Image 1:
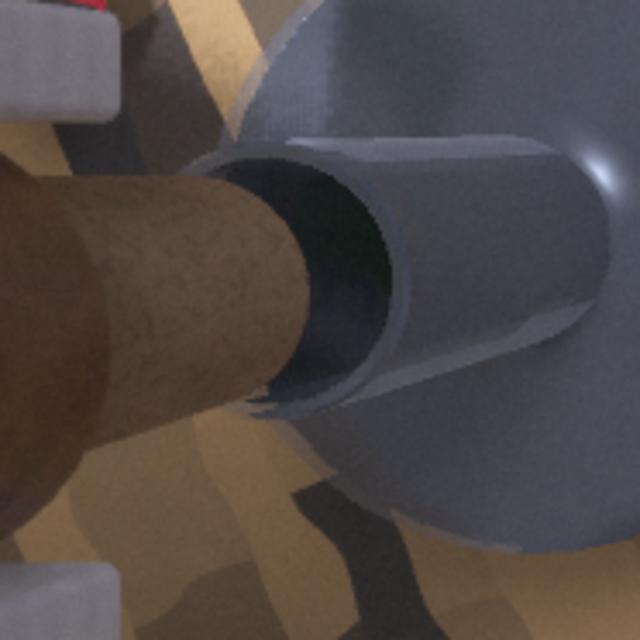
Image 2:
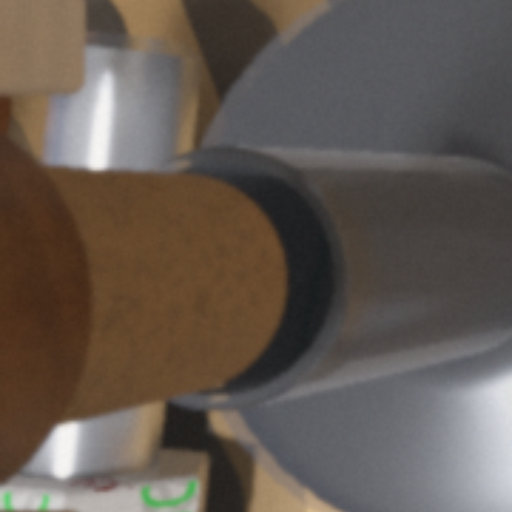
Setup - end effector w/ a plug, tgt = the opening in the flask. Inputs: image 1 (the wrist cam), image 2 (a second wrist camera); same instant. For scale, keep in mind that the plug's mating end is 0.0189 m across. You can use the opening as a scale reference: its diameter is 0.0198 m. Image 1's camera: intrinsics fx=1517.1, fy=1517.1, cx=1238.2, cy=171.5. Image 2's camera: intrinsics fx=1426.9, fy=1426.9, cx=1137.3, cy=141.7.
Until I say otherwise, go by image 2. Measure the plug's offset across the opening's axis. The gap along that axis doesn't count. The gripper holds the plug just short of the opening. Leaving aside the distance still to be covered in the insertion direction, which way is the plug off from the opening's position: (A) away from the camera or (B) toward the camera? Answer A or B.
B
